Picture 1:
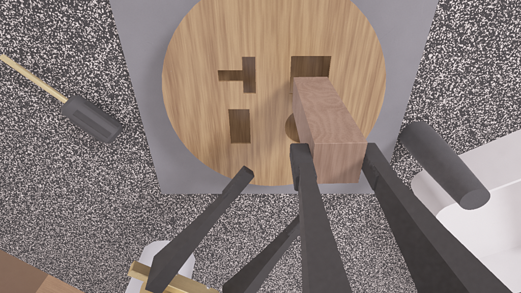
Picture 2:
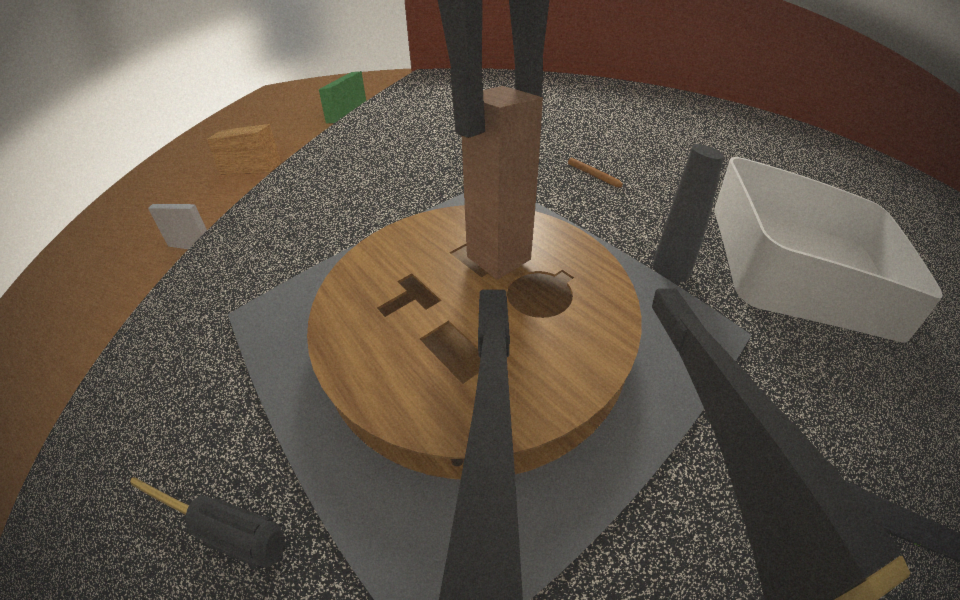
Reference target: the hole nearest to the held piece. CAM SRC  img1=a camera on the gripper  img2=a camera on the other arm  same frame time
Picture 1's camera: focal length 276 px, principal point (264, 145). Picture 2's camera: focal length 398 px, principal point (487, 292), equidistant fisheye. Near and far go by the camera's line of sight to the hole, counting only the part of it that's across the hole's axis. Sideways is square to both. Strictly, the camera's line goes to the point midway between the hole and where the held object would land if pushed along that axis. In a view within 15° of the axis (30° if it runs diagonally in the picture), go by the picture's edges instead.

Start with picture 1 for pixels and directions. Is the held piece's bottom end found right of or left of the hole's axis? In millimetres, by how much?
left, 4.6 mm
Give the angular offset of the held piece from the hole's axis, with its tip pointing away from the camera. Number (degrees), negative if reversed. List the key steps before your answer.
Tip at (309, 92)
50 mm back along its center line: (322, 126)
If it were straight, that would be at (320, 125)
The difference has a component of 1.4 px farther from the camera
At about 1.49 px/mm, that's 1.4 / 1.49 = 0.9 mm
Its rear end leans asin(0.9 / 50) = 1° that way, so its tip points closer to the camera
So: -1
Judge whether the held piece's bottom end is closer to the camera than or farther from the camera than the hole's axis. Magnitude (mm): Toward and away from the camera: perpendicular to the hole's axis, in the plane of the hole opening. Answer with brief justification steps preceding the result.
Picture 1: tip at (309, 92), hole at (309, 75)
Picture 2: tip at (498, 258), hole at (484, 253)
Let g be the gap along the axis, d the offset away from picture 1's camera, and s the offset to the right in picture 1
s ≈ -4.6 mm
In picture 1 it looks 11.0 mm out along the axis: 0.35 g + 0.94 d + 0.03 s = 11.0
In picture 2 it looks -3.0 mm out along the axis: 0.78 g - 0.28 d + 0.56 s = -3.0
Solving: g = 3.3 mm, d = 10.6 mm
So: farther, 10.6 mm
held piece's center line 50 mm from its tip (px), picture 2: (500, 173)
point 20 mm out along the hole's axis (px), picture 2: (483, 223)
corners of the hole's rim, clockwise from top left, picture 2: (448, 252), (487, 232), (520, 254), (481, 277)
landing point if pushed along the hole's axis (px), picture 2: (498, 263)
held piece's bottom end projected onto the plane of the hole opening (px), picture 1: (308, 91)
